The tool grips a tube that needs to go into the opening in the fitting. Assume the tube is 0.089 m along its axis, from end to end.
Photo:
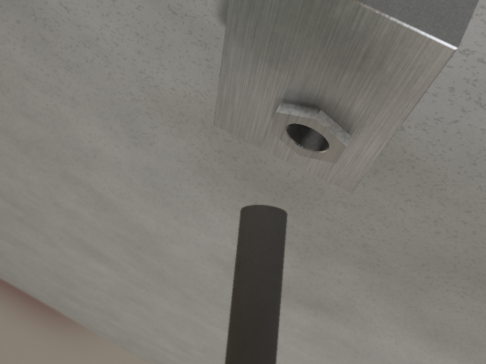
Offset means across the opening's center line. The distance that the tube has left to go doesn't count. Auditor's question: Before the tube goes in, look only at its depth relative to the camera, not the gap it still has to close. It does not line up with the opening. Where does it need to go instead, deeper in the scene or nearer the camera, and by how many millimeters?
Deeper in the scene, 11.1 mm

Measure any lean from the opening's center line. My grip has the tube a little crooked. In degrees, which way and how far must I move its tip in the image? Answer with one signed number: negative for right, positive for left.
-21°
